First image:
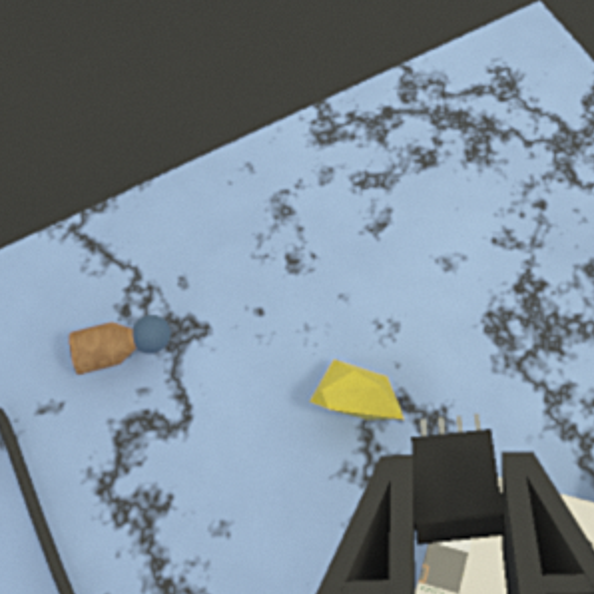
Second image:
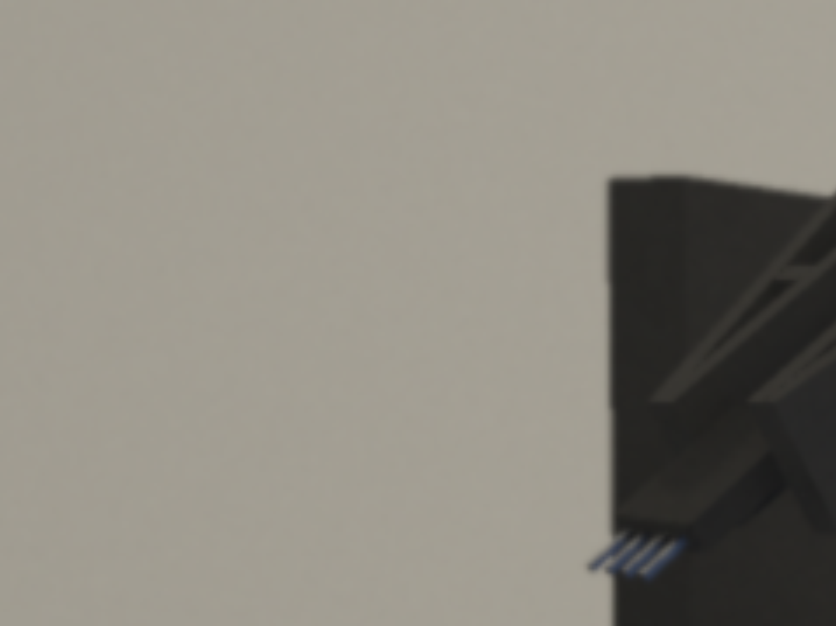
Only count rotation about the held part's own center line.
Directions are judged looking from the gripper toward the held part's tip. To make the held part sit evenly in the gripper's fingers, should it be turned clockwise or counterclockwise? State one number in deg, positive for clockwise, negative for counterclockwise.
4

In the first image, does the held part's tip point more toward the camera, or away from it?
away
